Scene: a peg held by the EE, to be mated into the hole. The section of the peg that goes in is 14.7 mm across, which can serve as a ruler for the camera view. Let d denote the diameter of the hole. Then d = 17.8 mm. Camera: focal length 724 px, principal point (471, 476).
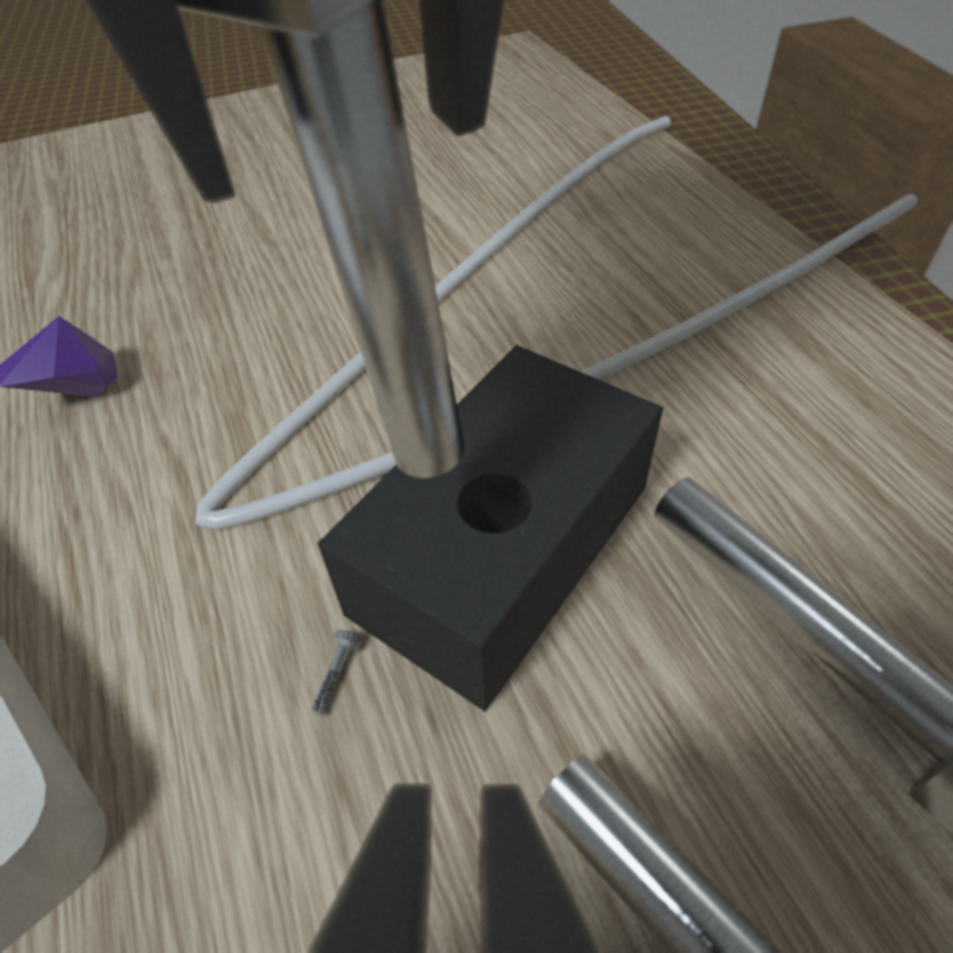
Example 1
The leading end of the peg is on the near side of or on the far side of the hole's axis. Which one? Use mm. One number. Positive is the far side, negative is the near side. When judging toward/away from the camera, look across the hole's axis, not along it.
-5.8

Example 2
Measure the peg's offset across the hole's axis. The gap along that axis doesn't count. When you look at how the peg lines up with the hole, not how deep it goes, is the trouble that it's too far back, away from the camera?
No

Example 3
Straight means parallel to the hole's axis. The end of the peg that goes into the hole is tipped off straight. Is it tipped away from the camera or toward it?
away

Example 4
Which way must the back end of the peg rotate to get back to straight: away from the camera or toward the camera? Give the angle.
Away from the camera, 2°

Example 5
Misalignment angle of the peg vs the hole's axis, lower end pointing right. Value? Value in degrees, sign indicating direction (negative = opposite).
4

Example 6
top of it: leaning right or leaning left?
left

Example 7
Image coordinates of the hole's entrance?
(494, 502)

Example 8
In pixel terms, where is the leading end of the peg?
(428, 449)

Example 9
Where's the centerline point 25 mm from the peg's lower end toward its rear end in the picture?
(406, 358)

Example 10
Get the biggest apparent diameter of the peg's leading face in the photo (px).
72 px

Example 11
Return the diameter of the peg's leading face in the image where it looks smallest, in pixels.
54 px

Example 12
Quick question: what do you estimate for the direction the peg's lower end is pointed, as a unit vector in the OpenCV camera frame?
[0.11, 0.61, 0.79]

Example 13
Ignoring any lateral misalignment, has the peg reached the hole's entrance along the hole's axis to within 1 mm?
No

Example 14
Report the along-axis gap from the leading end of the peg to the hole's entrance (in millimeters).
27.1 mm

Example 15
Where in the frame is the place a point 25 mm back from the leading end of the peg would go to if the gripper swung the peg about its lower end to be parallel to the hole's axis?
(416, 354)

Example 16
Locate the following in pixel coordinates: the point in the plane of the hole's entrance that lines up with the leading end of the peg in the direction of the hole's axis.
(438, 526)
